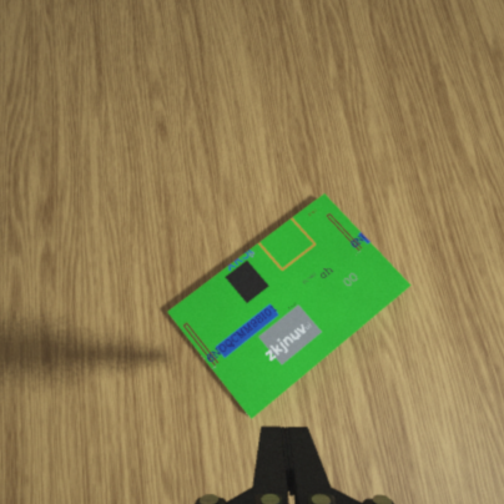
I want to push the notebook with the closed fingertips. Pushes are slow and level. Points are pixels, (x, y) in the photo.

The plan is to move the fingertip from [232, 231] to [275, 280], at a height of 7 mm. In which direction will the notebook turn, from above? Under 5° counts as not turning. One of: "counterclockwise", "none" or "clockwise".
none
